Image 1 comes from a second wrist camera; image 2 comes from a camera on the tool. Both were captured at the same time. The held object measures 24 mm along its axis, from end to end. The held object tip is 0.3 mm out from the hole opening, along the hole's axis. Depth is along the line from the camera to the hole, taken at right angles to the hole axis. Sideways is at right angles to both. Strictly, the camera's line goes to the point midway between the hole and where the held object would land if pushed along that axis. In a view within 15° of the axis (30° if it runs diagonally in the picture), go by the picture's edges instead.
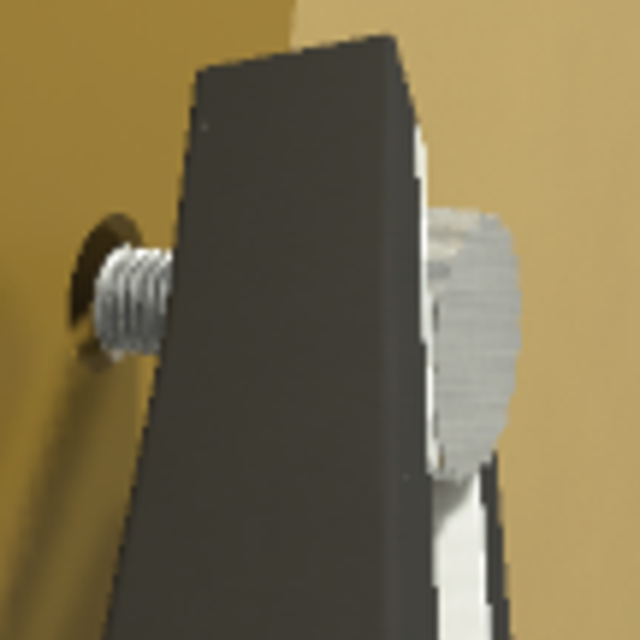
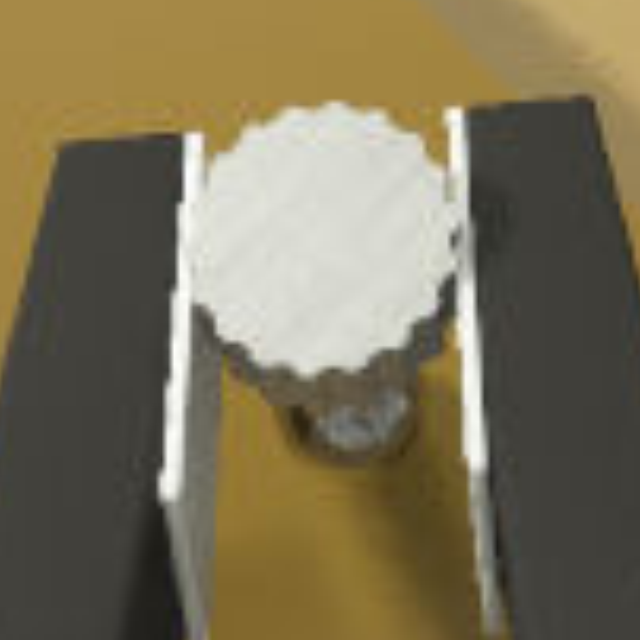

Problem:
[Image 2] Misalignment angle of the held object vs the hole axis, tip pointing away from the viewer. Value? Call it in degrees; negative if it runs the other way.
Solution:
0
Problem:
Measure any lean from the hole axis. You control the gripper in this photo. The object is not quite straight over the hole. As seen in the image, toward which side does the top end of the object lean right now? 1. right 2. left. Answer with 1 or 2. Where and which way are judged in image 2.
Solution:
1
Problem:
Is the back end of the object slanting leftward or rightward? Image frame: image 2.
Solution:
It slants rightward.
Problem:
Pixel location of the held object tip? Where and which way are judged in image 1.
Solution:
[114, 297]
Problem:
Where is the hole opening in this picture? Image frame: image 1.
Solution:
[108, 291]
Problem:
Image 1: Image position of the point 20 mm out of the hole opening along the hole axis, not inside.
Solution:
[408, 325]
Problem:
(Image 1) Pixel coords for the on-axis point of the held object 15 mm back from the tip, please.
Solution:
[340, 327]
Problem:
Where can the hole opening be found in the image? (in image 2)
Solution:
[351, 399]
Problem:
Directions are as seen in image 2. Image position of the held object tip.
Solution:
[359, 397]
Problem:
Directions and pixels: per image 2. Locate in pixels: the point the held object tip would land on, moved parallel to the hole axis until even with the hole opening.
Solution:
[359, 398]
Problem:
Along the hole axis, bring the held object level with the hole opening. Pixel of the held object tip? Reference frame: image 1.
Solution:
[111, 296]
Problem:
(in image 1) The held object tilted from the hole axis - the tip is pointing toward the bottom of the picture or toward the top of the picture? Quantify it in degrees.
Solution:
1° up
